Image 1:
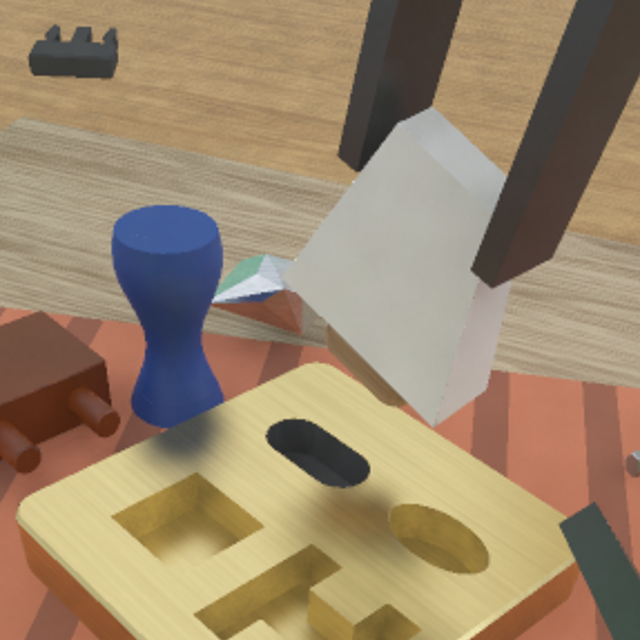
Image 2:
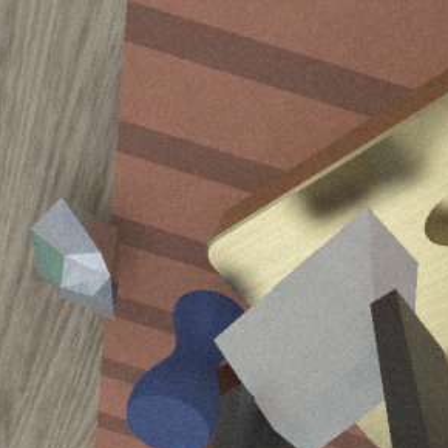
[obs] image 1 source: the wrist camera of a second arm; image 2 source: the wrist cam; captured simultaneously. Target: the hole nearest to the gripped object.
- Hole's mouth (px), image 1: [317, 451]
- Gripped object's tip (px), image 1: [369, 366]
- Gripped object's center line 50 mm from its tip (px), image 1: [449, 192]
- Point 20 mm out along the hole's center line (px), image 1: [322, 384]
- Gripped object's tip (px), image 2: [308, 283]
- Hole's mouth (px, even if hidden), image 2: [343, 279]
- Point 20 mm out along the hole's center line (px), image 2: [334, 321]
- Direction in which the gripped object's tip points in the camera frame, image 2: [-0.07, -0.54, 0.84]
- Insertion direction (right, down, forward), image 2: [0.21, -0.68, 0.71]
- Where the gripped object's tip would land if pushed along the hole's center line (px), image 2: [320, 241]
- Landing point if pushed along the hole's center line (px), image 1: [361, 434]

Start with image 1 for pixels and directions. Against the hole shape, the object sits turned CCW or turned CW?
CCW

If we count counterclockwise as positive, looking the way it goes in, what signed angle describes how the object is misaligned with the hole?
5°

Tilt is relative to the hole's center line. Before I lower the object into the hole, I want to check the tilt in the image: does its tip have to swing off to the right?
Yes

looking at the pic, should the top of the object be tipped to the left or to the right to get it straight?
left

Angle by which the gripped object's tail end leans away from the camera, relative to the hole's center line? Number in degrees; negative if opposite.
-14

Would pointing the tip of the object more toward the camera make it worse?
No

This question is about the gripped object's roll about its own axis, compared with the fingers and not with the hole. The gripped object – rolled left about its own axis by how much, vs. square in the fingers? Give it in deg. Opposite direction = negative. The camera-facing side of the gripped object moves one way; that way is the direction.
-5

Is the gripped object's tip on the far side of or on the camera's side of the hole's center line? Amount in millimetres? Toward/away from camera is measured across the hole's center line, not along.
Far side, 9.3 mm

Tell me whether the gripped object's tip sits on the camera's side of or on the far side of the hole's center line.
Far side

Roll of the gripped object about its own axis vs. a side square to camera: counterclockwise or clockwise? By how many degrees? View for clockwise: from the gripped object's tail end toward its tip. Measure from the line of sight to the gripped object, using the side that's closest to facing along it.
Clockwise, 25 degrees
